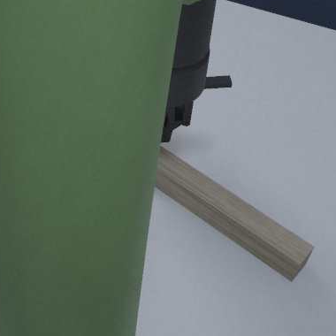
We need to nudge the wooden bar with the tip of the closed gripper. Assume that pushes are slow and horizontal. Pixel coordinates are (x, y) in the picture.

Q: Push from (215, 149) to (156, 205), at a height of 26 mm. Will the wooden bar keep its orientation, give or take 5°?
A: No.
